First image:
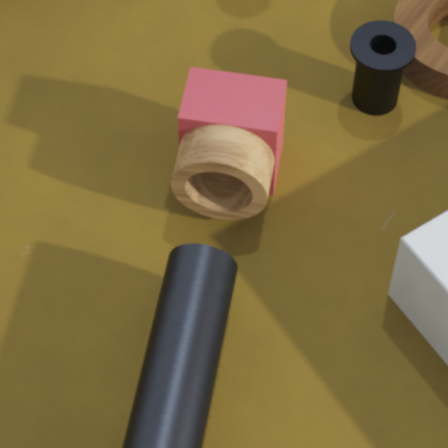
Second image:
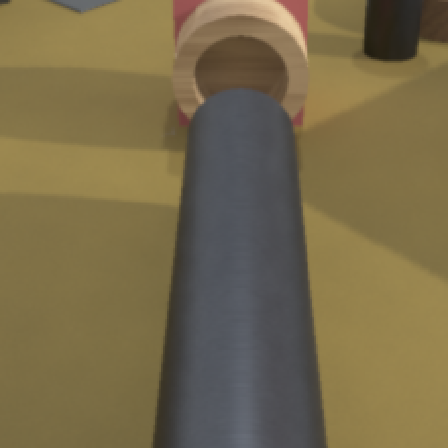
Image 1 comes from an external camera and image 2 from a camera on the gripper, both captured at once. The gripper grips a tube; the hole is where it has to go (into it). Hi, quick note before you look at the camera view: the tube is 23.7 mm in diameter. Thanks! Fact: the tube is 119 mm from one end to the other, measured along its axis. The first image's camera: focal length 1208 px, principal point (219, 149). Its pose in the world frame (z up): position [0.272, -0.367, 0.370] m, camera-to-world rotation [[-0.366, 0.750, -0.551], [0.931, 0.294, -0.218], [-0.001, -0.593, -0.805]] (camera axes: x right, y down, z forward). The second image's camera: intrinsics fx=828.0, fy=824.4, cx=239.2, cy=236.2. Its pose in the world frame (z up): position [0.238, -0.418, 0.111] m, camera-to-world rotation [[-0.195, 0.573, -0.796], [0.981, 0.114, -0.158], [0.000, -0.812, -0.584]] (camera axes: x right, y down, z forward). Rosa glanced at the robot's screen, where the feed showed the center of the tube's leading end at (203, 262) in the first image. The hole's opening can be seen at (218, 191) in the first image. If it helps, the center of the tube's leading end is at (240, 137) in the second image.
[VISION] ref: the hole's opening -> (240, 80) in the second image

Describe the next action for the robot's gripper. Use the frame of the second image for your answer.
It's lined up and straight, so push it straight in.
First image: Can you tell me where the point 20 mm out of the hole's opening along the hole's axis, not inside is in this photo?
(208, 239)
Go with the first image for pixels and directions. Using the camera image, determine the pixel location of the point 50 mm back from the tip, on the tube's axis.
(173, 399)
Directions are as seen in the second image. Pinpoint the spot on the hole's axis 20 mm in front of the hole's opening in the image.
(240, 118)
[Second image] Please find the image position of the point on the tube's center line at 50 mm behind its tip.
(240, 277)
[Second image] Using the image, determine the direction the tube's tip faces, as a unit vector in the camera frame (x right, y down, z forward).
[0.00, -0.58, 0.81]
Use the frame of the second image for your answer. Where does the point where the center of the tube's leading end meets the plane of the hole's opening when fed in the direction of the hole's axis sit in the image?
(240, 80)
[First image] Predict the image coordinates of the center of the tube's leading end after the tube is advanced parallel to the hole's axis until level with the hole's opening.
(218, 191)
